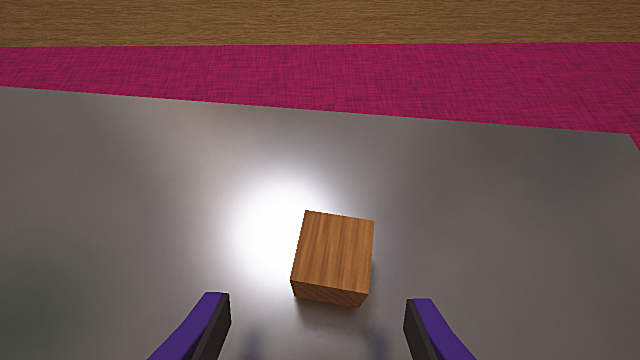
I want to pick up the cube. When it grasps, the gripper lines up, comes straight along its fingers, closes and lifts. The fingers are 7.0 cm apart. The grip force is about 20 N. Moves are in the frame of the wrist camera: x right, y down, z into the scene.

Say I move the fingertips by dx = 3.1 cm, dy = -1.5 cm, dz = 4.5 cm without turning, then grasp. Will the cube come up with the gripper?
No.

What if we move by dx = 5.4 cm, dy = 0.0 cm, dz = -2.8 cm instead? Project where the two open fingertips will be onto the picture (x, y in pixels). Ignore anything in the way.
[377, 348] and [605, 355]

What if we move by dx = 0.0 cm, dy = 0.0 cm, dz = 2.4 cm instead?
[245, 286] and [390, 291]

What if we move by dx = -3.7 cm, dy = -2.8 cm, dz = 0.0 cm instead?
[138, 238] and [312, 243]

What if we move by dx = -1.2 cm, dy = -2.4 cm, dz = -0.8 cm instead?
[191, 252] and [377, 258]

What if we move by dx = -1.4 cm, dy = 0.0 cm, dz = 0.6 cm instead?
[202, 302] and [368, 307]
